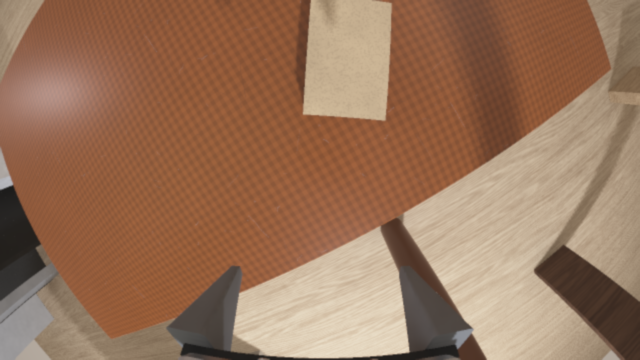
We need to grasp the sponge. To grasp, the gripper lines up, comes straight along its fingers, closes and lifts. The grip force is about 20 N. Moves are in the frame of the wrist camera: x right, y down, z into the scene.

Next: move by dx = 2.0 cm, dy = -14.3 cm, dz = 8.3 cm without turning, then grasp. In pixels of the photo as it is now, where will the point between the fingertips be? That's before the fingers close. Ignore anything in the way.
(344, 57)

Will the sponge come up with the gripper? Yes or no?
Yes
